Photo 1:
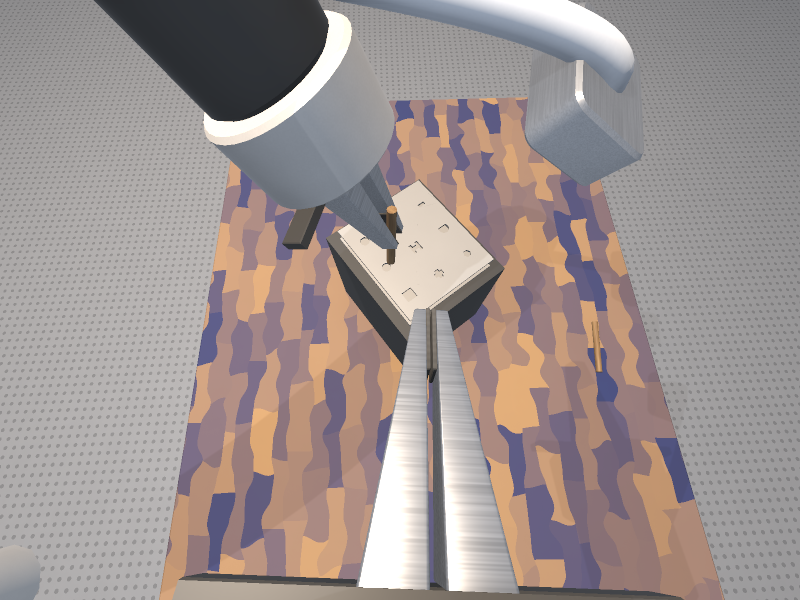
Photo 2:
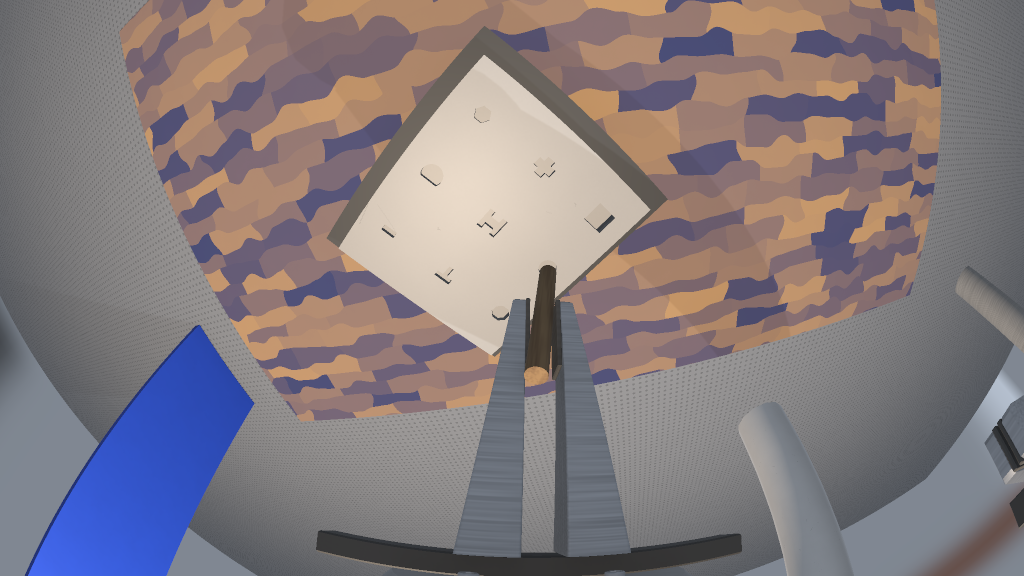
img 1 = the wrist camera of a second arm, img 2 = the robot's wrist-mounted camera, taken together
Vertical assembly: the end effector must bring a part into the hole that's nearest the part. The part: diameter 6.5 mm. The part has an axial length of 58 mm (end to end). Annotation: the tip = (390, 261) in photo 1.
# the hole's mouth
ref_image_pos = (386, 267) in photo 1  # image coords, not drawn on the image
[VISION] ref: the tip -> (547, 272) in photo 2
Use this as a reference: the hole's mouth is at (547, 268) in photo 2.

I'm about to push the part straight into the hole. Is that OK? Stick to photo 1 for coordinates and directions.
Not yet. Swing the part's rear end 2 degrees left and 7 degrees closer to the camera, pivoting on its tip. Move the part 4 mm left. Then guide it straight in.
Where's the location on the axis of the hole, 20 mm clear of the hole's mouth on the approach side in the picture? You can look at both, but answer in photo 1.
(385, 255)
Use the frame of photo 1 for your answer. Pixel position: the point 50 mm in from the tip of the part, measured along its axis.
(391, 217)
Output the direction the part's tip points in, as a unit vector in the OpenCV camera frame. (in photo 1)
[-0.04, 0.46, 0.89]
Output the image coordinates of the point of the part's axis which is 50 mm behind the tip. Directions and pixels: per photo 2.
(538, 357)
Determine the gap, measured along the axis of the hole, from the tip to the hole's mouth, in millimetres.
10 mm
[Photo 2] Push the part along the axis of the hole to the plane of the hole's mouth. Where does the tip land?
(546, 260)
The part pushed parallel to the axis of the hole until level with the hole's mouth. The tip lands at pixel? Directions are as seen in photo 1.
(391, 267)
